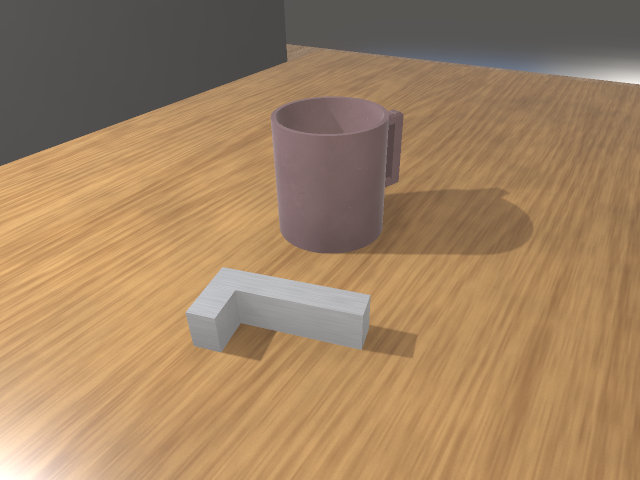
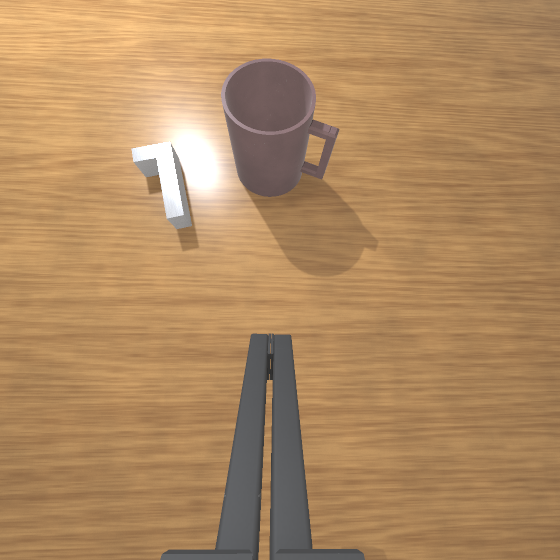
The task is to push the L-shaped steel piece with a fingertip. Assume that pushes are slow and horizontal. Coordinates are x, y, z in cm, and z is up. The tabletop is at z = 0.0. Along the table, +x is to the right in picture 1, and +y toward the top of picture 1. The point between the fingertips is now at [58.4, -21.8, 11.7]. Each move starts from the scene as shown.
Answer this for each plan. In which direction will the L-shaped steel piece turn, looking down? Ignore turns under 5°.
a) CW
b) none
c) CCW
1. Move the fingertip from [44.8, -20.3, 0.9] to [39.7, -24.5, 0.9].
a
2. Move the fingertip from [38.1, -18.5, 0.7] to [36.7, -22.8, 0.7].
a
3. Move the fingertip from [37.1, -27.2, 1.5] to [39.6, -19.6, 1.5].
c
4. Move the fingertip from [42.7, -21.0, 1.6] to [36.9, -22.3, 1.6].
a
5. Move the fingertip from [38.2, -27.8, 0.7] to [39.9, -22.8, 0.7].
c
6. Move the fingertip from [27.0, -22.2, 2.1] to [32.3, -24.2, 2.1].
c
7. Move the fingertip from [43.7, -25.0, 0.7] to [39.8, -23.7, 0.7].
b
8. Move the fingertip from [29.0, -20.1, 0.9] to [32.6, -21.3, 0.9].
b
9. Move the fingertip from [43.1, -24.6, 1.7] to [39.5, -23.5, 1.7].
b
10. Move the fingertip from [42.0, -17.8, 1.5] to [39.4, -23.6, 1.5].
a
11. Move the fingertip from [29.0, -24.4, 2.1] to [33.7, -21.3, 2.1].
a
